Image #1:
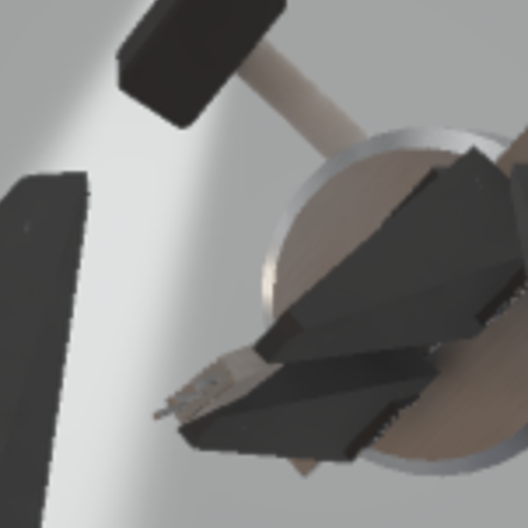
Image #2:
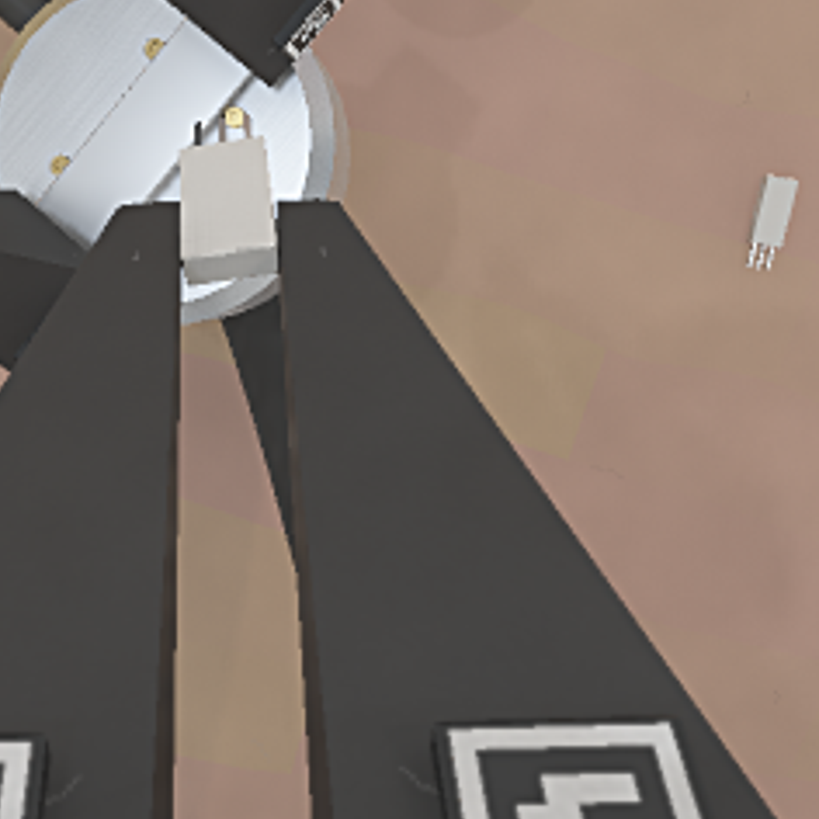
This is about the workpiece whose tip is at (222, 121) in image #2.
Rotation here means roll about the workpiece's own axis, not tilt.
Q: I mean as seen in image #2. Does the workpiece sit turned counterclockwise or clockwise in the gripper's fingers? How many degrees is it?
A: counterclockwise, 8°
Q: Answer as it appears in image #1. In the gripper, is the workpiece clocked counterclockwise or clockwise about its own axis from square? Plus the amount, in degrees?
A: clockwise, 8°
